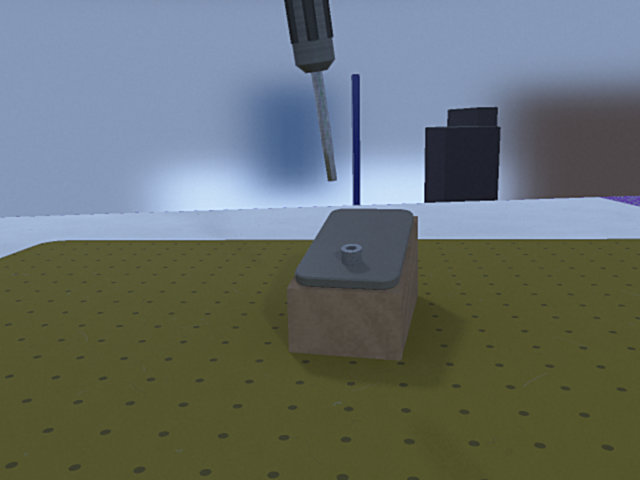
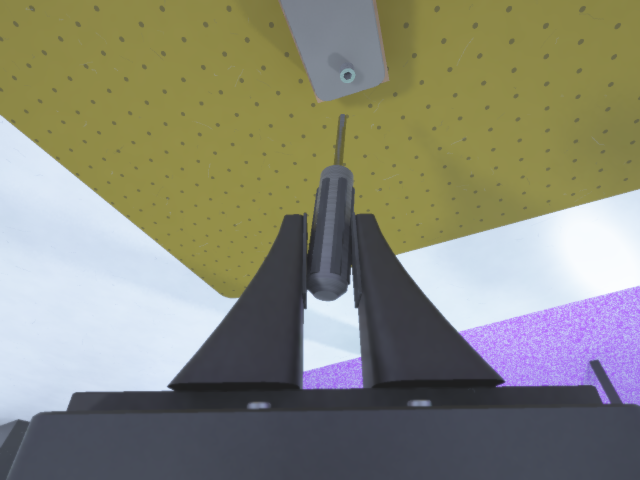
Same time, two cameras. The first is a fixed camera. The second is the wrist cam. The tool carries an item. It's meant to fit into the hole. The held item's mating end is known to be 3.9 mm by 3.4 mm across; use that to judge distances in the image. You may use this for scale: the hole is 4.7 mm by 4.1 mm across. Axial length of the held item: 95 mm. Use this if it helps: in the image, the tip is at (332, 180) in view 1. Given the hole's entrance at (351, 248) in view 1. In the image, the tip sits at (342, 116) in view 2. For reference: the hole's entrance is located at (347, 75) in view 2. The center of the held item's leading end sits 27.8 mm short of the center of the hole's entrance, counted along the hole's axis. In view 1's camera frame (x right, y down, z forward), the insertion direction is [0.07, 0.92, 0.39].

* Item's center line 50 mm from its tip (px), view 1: (311, 35)
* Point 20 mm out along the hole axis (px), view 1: (348, 198)
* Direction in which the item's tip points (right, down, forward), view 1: [0.15, 0.94, 0.31]
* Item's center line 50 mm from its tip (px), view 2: (335, 193)
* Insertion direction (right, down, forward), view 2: [-0.01, -0.84, 0.54]
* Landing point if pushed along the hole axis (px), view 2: (340, 83)
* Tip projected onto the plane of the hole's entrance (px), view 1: (337, 250)

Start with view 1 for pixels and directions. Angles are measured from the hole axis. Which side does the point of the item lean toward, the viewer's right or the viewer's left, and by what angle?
The viewer's right, 4.7°

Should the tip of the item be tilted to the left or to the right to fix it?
The tip should be tilted to the left.

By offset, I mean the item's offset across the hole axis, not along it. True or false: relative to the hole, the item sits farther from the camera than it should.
False

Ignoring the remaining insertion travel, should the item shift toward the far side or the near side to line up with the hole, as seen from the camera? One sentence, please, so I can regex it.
It should shift toward the far side.

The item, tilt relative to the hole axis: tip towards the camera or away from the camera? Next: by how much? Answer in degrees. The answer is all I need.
Towards, 4.4°

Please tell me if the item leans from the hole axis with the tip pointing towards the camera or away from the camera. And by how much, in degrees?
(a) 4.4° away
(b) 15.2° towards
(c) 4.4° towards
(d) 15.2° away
c

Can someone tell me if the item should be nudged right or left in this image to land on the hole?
It should be nudged right.

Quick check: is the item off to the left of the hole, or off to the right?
It's off to the left.

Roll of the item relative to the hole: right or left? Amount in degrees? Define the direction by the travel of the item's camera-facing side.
Hard to tell from this view: somewhere between 43.0° left and 10.0° left. A closer look or another angle would help.

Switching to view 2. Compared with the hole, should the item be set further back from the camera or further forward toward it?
Further forward
